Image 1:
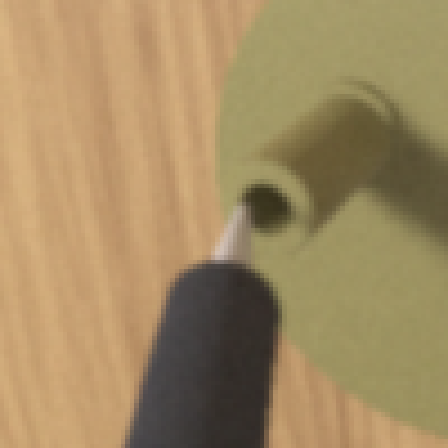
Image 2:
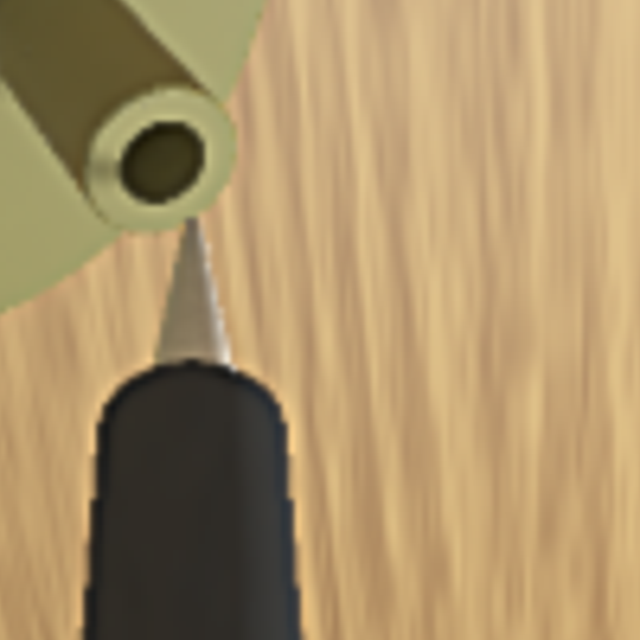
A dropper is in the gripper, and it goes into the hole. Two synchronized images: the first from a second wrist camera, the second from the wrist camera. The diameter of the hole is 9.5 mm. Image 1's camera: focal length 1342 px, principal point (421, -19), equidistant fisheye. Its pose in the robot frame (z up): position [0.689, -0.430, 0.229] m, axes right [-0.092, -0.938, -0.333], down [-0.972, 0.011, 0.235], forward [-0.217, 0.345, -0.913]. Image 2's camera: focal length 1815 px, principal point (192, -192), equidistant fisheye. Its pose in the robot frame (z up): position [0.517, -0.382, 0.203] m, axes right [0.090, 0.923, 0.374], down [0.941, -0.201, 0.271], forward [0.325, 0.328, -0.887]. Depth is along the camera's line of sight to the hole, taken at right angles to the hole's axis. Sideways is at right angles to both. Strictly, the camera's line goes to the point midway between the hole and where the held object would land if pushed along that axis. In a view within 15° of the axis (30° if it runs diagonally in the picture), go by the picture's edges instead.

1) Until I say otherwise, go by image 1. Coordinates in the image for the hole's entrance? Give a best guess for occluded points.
(266, 209)
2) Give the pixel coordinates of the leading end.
(243, 209)
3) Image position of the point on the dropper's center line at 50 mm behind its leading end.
(211, 371)
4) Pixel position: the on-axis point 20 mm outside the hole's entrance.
(208, 260)
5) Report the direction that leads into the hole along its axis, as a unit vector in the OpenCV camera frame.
[0.33, -0.24, 0.91]
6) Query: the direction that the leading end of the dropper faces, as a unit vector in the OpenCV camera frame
[-0.04, -0.24, 0.97]
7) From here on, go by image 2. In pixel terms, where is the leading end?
(191, 223)
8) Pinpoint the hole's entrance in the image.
(162, 163)
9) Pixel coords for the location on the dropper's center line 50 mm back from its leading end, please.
(191, 560)
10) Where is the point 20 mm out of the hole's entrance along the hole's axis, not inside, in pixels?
(241, 257)
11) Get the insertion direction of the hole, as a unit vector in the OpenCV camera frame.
[-0.37, -0.27, 0.89]
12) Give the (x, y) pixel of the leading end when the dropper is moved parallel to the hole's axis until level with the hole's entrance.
(164, 189)
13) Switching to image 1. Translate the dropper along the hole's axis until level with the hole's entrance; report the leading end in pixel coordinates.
(264, 191)
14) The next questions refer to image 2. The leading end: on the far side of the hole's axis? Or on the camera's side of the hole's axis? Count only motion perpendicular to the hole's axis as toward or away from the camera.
far side
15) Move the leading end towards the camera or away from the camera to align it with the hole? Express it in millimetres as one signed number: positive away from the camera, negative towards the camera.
-2.7
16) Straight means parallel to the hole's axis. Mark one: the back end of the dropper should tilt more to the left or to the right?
right
